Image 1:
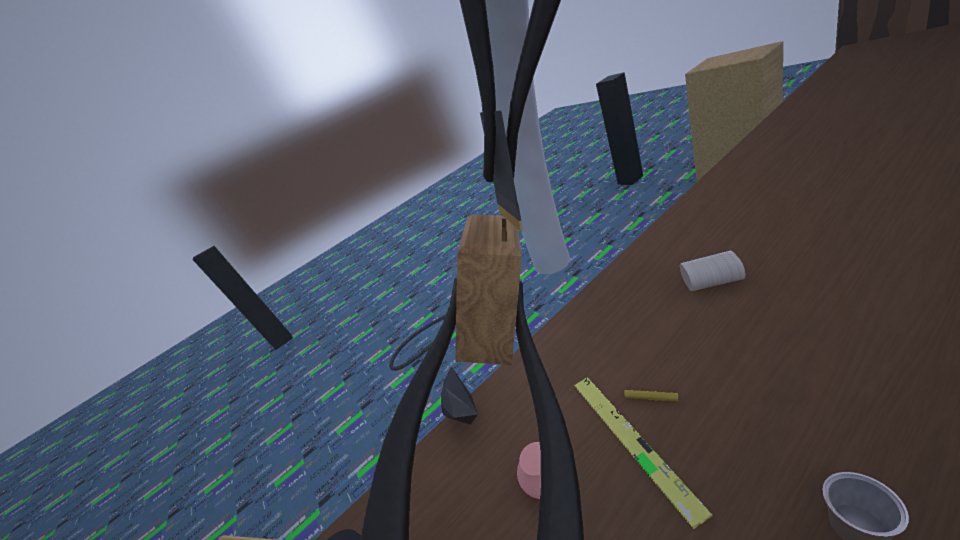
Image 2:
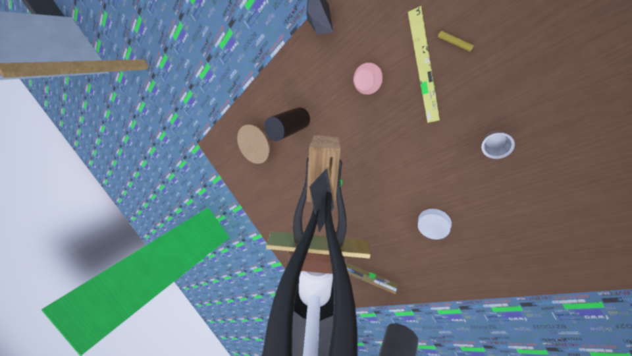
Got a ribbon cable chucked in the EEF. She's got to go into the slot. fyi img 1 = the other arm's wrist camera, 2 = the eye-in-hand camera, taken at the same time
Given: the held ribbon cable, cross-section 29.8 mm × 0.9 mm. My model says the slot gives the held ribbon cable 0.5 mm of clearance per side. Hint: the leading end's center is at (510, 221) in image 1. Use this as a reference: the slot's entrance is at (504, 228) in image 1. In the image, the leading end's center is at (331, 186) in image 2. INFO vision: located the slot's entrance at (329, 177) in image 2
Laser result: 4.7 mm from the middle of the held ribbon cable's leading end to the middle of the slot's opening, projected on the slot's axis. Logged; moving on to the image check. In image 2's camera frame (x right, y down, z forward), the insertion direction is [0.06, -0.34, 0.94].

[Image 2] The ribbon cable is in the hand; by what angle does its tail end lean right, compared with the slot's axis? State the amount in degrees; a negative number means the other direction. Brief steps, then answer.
Leading end at (331, 186)
30 mm back along its center line: (319, 203)
If it were straight, that would be at (331, 204)
The difference has a component of 12.1 px left
At about 1.61 px/mm, that's 12.1 / 1.61 = 7.5 mm
Its tail end leans asin(7.5 / 30) = 14° that way, so its leading end points right
Answer: -14
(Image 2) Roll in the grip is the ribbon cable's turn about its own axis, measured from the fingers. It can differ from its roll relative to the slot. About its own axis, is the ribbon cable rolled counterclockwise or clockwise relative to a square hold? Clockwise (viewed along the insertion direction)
counterclockwise
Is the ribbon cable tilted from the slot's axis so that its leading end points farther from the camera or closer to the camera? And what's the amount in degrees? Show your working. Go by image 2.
Leading end at (331, 186)
30 mm back along its center line: (319, 203)
If it were straight, that would be at (331, 204)
The difference has a component of 0.2 px farther from the camera
At about 1.46 px/mm, that's 0.2 / 1.46 = 0.1 mm
Its tail end leans asin(0.1 / 30) = 0° that way
Answer: 0°
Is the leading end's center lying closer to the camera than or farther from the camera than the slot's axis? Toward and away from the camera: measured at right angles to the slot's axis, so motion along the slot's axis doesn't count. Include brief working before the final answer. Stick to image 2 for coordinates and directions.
Image 2: leading end at (331, 186), slot at (329, 177)
Image 1: leading end at (510, 221), slot at (504, 228)
Let g be the gap along the axis, d the offset away from image 2's camera, and s the offset to the right in image 2
s ≈ 1.5 mm
In image 2 it looks 6.5 mm out along the axis: 0.34 g + 0.94 d - 0.01 s = 6.5
In image 1 it looks 3.0 mm out along the axis: 0.95 g - 0.3 d + 0.03 s = 3.0
Solving: g = 4.8 mm, d = 5.2 mm
Answer: farther
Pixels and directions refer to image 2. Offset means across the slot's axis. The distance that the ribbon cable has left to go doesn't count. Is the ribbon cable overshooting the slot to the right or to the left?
right
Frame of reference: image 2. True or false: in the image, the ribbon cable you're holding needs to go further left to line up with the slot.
True
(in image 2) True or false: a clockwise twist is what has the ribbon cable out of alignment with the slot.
False
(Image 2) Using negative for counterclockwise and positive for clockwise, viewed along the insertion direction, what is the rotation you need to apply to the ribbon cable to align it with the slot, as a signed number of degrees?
+15°
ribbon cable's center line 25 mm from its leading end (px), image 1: (497, 155)
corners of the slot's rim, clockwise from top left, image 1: (501, 218), (506, 218), (507, 241), (502, 241)
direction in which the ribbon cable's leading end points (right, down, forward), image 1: [0.21, 0.89, 0.40]
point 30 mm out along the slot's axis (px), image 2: (329, 193)
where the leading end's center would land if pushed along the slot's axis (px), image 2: (331, 183)
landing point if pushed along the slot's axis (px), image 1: (509, 232)
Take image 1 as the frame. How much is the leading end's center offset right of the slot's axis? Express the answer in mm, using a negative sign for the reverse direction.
2.0
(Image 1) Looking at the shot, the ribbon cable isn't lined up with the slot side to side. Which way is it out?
Right
